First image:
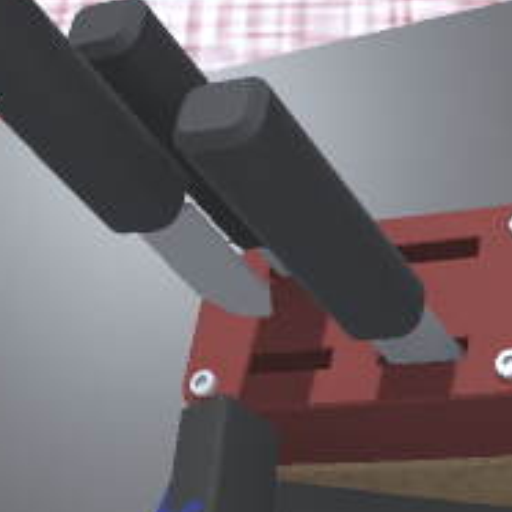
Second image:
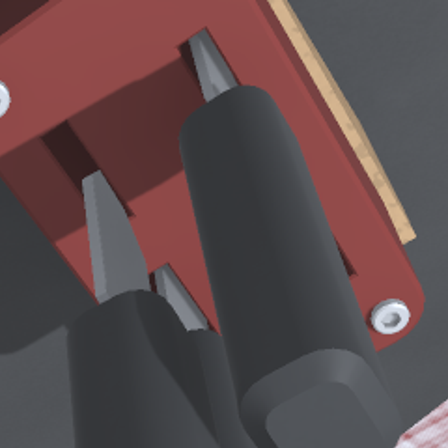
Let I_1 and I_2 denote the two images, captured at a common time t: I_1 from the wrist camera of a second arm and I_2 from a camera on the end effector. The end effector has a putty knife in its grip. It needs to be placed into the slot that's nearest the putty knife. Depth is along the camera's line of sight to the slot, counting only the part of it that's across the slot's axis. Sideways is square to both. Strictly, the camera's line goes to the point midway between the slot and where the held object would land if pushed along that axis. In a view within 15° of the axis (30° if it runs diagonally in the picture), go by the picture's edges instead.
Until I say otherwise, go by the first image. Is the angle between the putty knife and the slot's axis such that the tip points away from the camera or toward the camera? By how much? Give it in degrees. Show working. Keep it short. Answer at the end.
If it were straight, the putty knife would be seen about 42° from end-on
It's seen about 42° from end-on
Its tail end leans 42 - 42 = 0°
=> 0°
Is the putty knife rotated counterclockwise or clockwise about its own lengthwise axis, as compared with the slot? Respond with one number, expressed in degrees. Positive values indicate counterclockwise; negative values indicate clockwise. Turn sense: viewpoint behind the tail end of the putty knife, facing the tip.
-3
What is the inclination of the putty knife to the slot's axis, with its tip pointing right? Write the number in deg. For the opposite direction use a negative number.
0
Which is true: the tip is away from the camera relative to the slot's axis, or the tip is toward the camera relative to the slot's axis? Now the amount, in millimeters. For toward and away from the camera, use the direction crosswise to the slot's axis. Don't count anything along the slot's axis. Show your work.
The first image: tip at x=256, y=314, slot at x=289, y=360
The second image: tip at x=110, y=191, slot at x=87, y=178
Let g be the gap along the axis, d the offset away from the first image's camera, and s the offset to the right in the first image
s ≈ 1.7 mm
In the first image it looks 10.0 mm out along the axis: 0.63 g + 0.77 d = 10.0
In the second image it looks 2.0 mm out along the axis: 0.45 g - 0.86 d + 0.23 s = 2.0
Solving: g = 11.1 mm, d = 3.9 mm
=> Away, 3.9 mm
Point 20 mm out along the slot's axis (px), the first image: x=236, y=308
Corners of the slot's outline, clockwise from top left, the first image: x=251, y=353, x=332, y=347, x=329, y=367, x=247, y=372
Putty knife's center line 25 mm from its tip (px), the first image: x=185, y=241
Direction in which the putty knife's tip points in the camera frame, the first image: [0.37, 0.59, 0.72]
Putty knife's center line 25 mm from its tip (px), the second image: x=125, y=293
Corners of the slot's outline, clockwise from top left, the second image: x=40, y=139, x=66, y=122, x=132, y=216, x=107, y=231
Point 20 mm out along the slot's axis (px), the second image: x=95, y=252
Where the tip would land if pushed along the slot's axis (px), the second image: x=105, y=152
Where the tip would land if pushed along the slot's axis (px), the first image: x=284, y=342
